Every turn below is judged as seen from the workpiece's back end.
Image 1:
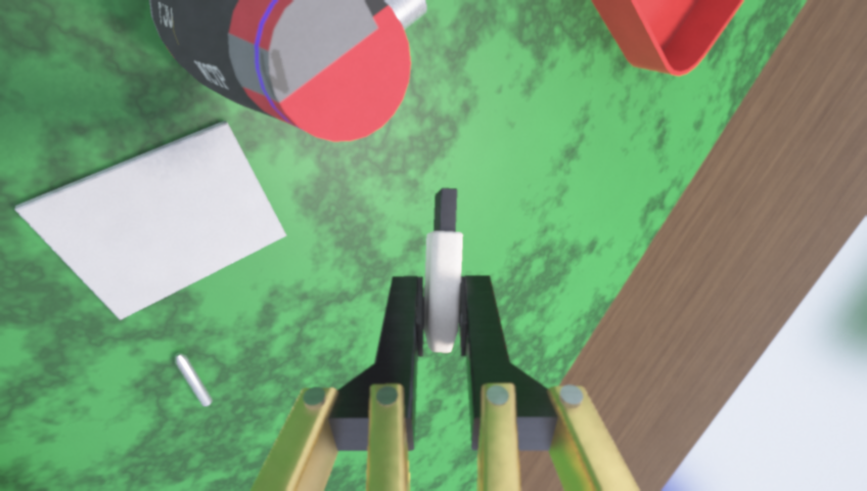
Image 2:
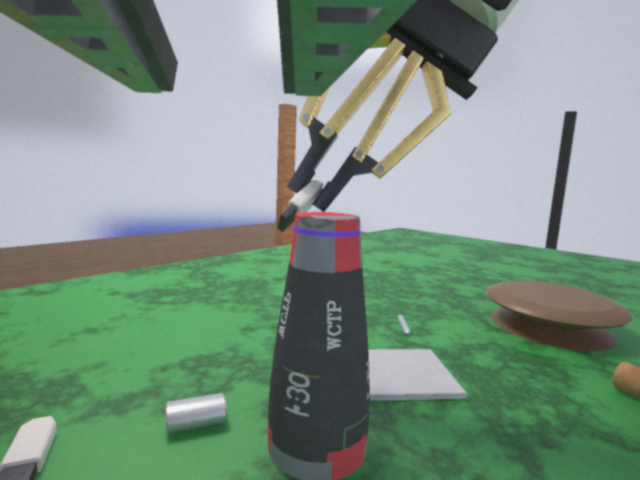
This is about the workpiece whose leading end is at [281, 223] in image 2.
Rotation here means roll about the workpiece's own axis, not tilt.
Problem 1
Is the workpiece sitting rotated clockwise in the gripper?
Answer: yes

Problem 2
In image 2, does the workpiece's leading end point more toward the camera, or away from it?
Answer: toward

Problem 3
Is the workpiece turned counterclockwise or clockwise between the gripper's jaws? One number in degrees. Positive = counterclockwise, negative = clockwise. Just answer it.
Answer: -10
